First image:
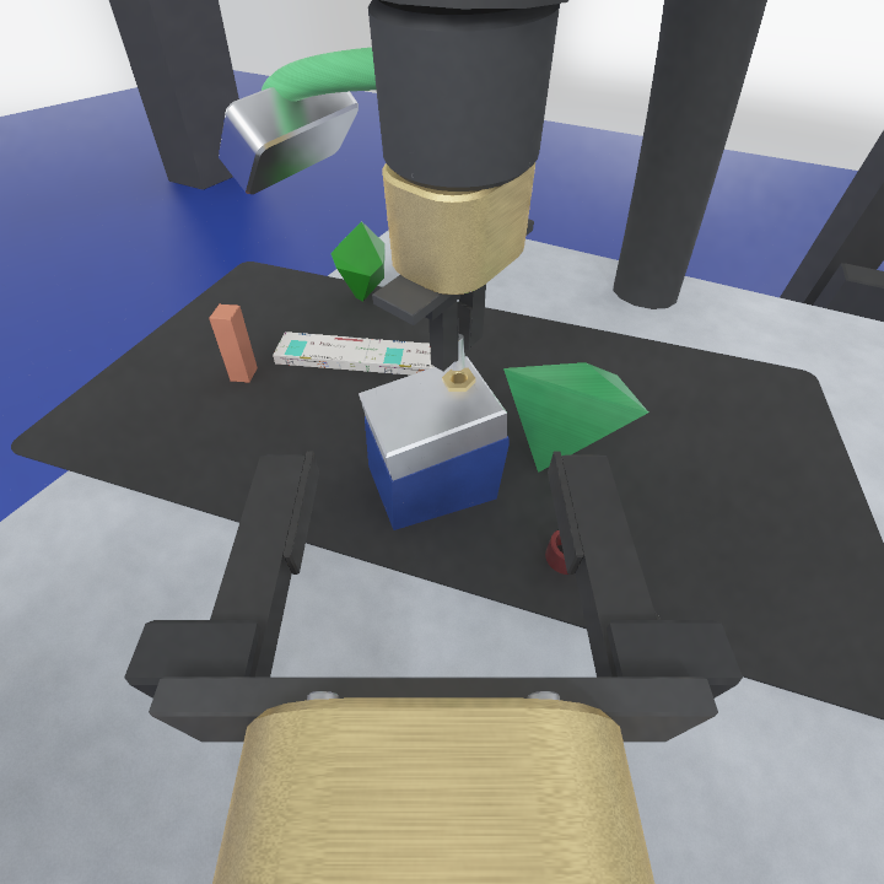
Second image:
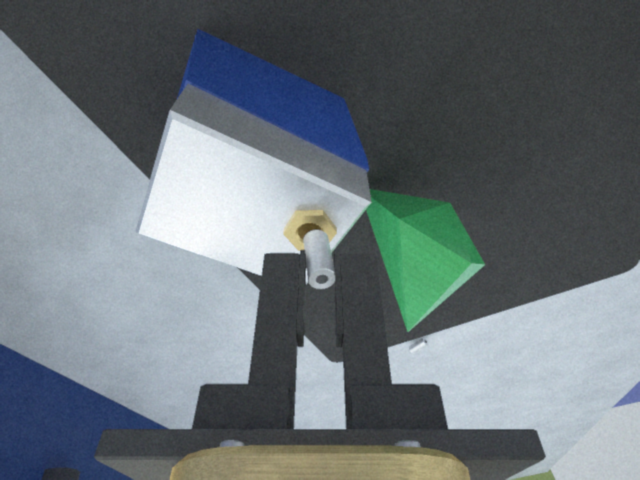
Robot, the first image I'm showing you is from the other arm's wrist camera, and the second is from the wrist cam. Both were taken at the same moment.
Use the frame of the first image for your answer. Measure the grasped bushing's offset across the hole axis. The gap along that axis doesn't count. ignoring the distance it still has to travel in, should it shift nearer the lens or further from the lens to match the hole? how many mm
nearer the lens, 3 mm

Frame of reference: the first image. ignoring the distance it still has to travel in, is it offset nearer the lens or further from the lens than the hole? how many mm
further from the lens, 3 mm

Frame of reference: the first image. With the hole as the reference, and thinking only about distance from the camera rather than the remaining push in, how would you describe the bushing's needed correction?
Closer to the camera

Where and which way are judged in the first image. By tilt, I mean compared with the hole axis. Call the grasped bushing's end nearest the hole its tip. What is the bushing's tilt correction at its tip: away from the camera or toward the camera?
The tip needs 7° away from the camera.
